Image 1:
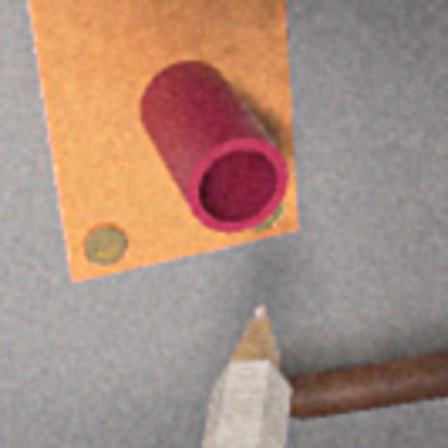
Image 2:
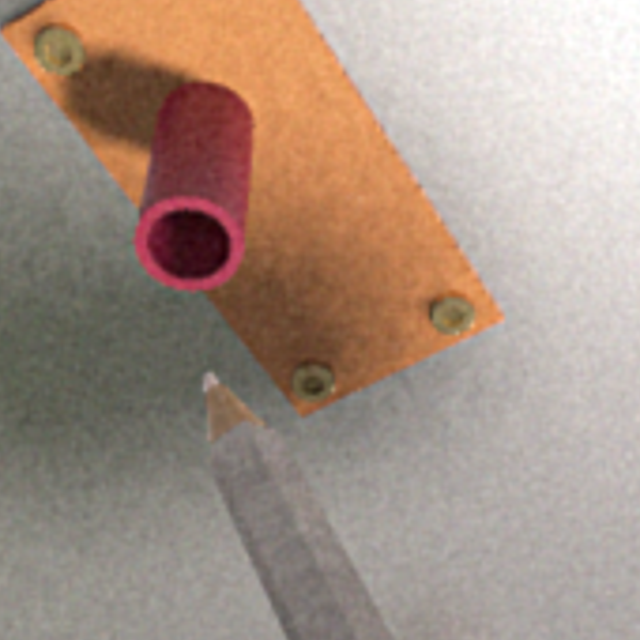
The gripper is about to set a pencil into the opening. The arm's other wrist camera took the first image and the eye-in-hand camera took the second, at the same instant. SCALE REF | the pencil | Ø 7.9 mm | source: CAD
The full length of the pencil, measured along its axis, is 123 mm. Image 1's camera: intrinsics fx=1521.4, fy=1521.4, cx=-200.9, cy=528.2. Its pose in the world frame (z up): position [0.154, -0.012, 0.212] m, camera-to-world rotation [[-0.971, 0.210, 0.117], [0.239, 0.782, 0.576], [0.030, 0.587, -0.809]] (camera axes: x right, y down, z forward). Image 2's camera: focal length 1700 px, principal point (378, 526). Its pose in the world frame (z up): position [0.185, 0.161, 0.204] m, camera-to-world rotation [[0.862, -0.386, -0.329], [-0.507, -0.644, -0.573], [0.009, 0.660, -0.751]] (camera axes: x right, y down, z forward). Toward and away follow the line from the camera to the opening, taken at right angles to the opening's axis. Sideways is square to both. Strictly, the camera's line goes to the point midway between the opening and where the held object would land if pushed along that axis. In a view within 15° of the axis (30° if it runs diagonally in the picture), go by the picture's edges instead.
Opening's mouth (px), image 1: (237, 186)
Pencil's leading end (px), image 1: (262, 307)
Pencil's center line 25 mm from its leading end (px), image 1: (245, 430)
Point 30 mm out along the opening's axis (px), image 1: (308, 295)
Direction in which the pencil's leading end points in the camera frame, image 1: [0.30, -0.60, 0.74]
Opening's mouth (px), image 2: (189, 244)
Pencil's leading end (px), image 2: (206, 375)
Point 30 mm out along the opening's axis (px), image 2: (168, 398)
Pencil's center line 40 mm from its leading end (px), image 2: (312, 585)
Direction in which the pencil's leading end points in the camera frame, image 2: [-0.30, -0.52, 0.80]
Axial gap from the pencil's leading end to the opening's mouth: 29.8 mm
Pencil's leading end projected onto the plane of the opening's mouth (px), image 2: (223, 223)
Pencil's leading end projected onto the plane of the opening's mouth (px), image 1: (198, 198)
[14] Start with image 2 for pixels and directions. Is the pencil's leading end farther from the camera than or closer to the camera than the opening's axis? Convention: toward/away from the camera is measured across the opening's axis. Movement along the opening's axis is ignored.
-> Closer
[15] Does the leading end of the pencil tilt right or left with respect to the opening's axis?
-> Left
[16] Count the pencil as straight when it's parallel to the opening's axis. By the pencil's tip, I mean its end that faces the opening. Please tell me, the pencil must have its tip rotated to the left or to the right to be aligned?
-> To the right.
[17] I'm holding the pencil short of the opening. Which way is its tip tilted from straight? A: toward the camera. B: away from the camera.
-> B
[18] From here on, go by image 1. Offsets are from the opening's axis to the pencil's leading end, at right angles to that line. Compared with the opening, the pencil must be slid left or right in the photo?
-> Right
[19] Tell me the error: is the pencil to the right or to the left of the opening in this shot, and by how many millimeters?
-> To the left, 4.8 millimeters
